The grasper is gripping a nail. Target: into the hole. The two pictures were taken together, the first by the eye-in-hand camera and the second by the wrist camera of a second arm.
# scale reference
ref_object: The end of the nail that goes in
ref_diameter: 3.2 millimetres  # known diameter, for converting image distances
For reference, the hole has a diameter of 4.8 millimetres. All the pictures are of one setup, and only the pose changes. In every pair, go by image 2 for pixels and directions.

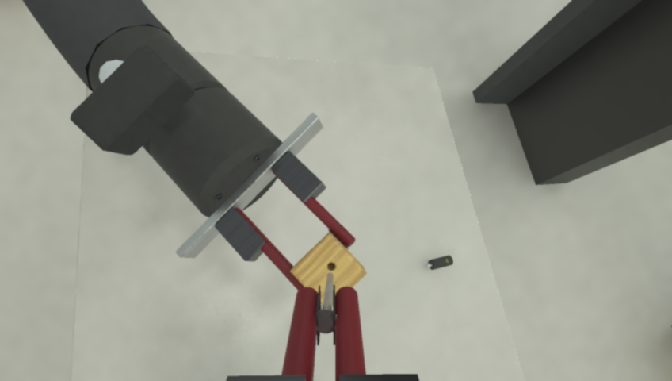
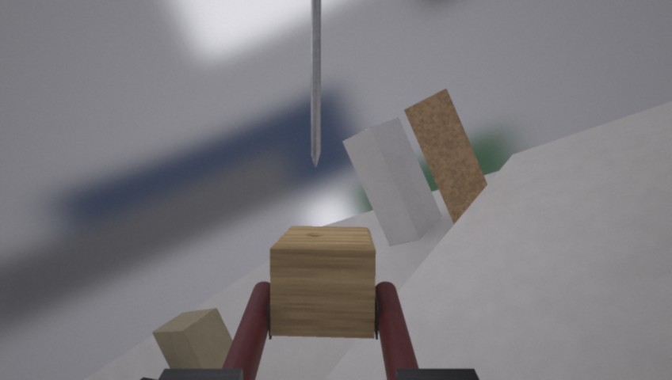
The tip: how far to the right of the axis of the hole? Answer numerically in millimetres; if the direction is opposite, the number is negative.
0.0
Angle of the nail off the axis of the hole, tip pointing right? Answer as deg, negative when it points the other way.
0
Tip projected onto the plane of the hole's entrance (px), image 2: [315, 234]

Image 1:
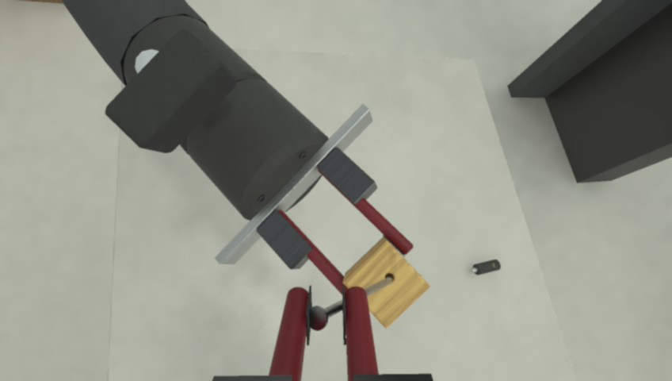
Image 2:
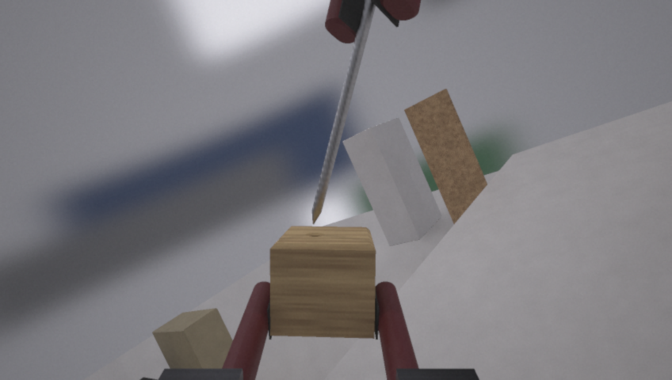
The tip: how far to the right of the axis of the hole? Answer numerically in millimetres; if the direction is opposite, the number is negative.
-0.6
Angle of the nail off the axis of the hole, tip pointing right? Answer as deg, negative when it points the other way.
-13
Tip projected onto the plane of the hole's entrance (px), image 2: [313, 234]

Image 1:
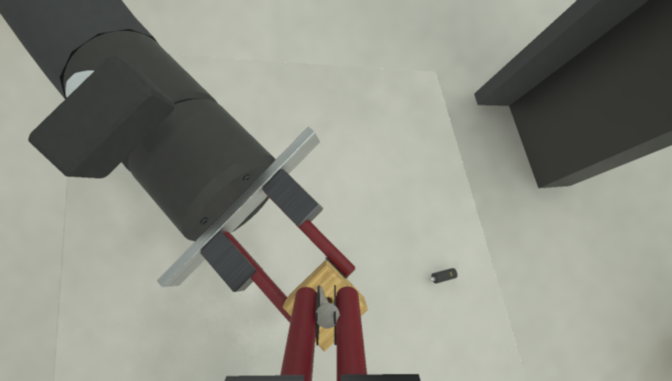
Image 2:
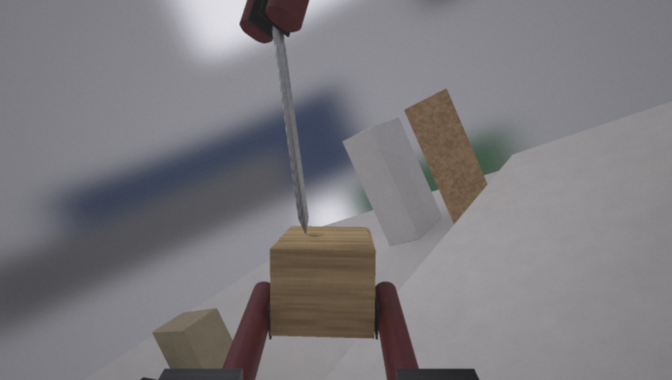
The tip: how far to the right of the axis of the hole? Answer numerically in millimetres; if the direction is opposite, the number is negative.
-3.0
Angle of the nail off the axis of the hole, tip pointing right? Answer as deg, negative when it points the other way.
8
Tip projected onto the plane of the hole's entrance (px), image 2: [305, 240]

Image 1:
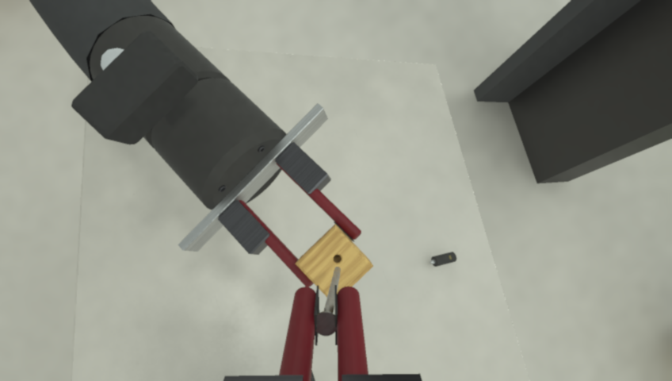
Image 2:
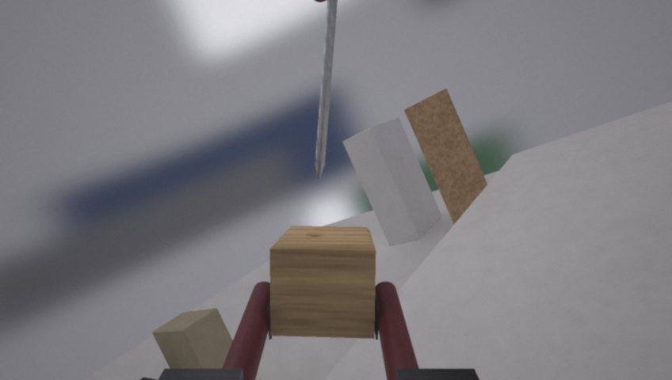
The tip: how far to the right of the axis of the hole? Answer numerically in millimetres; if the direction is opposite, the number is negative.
1.1
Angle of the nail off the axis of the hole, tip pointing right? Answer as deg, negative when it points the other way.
-4
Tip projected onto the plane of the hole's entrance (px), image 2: [318, 233]

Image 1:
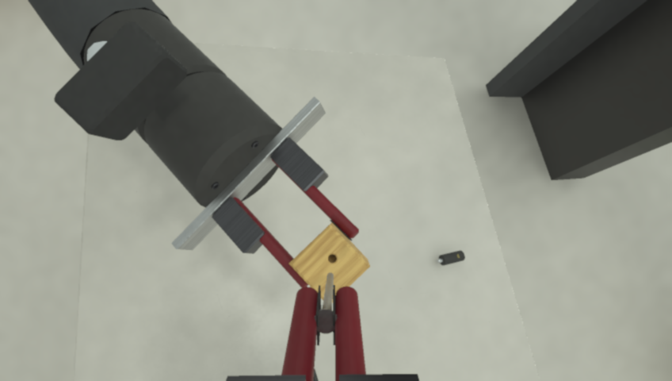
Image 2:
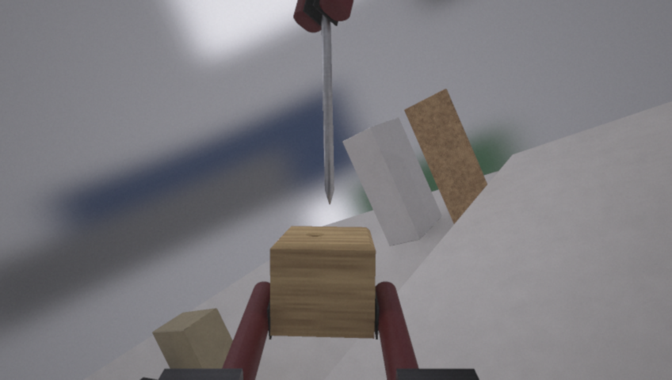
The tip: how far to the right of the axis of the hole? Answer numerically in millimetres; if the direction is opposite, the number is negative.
4.9
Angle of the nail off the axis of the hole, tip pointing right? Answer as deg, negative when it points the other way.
2
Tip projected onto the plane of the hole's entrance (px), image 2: [329, 232]
